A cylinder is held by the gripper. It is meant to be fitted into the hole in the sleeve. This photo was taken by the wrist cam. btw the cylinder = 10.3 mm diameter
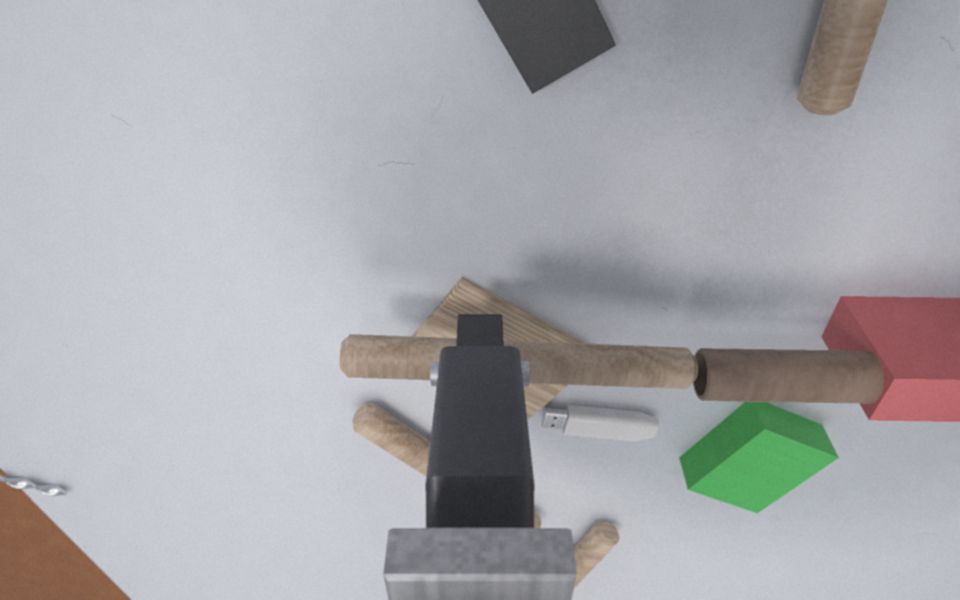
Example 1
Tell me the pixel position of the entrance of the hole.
[699, 374]

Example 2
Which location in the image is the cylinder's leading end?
[691, 368]

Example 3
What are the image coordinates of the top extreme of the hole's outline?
[699, 352]

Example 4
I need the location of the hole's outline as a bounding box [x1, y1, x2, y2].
[693, 353, 707, 395]

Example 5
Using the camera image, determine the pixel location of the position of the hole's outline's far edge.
[693, 374]

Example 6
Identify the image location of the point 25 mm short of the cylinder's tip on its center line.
[593, 364]

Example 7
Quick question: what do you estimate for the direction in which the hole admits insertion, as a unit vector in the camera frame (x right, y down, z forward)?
[1.00, 0.01, -0.02]

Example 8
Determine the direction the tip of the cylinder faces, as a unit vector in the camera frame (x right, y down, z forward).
[0.99, 0.05, 0.10]

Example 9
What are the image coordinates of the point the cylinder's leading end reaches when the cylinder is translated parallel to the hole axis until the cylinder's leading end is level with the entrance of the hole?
[698, 368]

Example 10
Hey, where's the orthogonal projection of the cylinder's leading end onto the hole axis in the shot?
[693, 374]

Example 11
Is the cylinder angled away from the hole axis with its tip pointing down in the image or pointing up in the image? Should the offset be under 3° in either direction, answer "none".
none

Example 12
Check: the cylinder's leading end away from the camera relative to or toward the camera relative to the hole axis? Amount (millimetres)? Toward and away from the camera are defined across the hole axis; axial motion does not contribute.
1.0 mm away

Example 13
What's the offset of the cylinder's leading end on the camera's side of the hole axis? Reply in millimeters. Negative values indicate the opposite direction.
-1.0

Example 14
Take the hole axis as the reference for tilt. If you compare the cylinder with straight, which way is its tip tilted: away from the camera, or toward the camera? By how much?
Away from the camera, 7 degrees

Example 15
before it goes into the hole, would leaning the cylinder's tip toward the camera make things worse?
no
